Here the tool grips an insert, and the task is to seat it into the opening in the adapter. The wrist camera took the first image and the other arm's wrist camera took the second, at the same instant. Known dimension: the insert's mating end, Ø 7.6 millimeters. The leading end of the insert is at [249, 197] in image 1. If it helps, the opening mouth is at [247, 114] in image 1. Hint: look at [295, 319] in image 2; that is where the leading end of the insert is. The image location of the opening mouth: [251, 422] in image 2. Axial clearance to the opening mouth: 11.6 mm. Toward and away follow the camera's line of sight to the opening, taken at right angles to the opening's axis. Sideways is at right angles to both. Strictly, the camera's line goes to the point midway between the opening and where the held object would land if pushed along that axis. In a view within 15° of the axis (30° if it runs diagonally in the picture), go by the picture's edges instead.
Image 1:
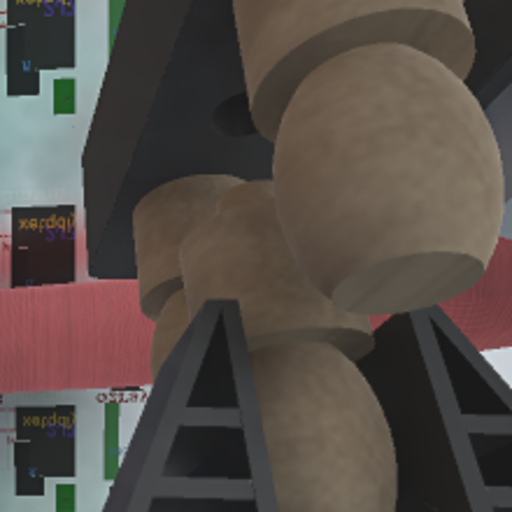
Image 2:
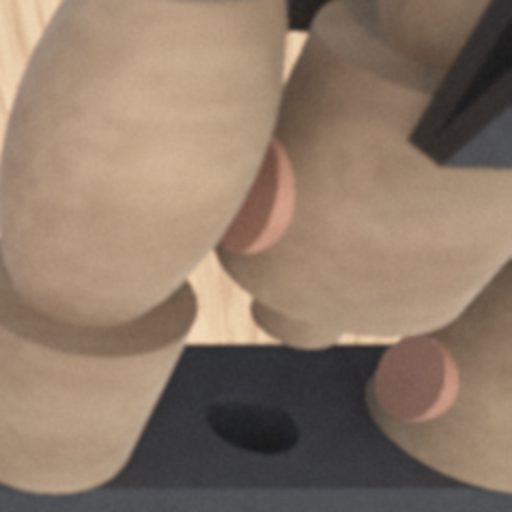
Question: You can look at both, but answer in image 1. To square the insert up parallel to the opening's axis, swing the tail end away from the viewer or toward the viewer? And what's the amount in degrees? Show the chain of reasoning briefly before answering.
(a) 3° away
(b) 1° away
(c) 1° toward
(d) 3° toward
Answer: If it were straight, the insert would be seen about 57° from end-on
It's seen about 60° from end-on
Its tail end leans 60 - 57 = 3° away from the viewer, so its tip points toward the viewer
Final answer: d
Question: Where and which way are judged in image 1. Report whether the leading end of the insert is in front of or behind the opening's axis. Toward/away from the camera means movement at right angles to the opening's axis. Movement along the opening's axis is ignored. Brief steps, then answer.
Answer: Image 1: tip at [249, 197], opening at [247, 114]
Image 2: tip at [295, 319], opening at [251, 422]
Let g be the gap along the axis, d the offset away from image 1's camera, and s the offset to the right in image 1
s ≈ -1.3 mm
In image 1 it looks 9.7 mm out along the axis: 0.78 g + 0.62 d = 9.7
In image 2 it looks 9.0 mm out along the axis: 0.8 g - 0.55 d - 0.24 s = 9.0
Solving: g = 11.6 mm, d = 1.1 mm
Final answer: Behind
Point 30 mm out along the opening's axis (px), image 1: [283, 329]
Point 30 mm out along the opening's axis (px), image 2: [473, 89]
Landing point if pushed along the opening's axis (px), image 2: [233, 417]
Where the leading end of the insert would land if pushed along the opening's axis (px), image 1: [237, 122]
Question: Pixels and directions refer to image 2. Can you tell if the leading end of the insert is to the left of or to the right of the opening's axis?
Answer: Left
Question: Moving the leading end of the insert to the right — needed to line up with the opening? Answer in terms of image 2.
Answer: Yes
